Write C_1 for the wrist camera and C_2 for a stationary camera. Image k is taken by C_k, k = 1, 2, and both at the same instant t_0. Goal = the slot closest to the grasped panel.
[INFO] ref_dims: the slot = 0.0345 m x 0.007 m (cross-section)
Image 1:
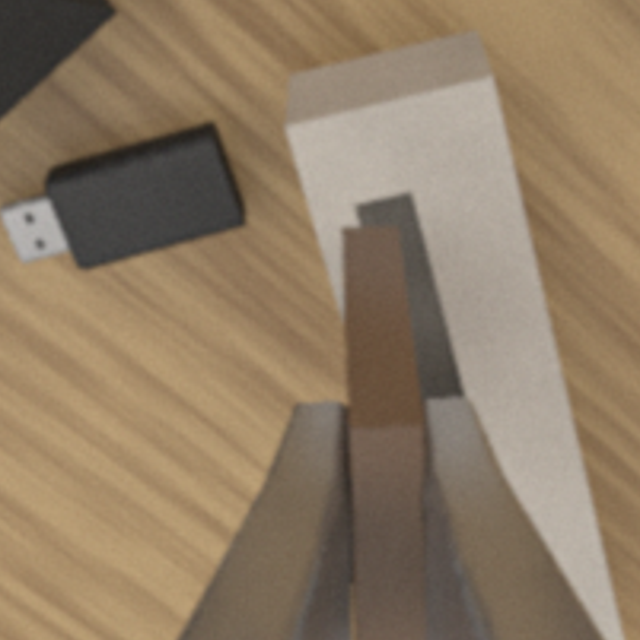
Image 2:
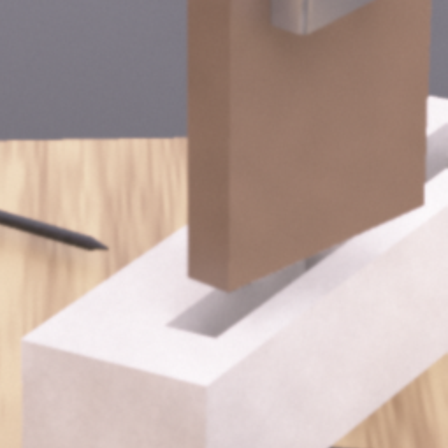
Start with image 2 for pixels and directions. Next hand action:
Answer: Roll the grasped panel 13° counterclockwise, as seen from its tail end. Shift the grasped panel 5.1 mm left and 2.8 mm away from the camera. Then guide it straight in.
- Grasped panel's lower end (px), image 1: [372, 358]
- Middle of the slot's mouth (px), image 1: [417, 326]
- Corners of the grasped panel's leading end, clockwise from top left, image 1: [341, 226], [397, 225], [401, 481], [348, 483]
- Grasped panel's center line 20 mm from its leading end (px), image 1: [378, 442]
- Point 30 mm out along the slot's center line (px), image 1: [432, 449]
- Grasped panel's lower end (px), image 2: [307, 242]
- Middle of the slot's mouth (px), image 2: [262, 279]
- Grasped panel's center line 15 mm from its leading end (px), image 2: [309, 122]
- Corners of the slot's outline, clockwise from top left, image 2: [163, 326], [306, 222], [358, 234], [216, 338]
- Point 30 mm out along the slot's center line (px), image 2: [267, 39]
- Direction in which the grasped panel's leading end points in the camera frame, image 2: [0.07, 0.89, 0.45]
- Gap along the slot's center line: 6.0 mm
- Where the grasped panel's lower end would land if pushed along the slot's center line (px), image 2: [306, 289]
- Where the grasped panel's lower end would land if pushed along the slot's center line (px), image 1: [371, 336]
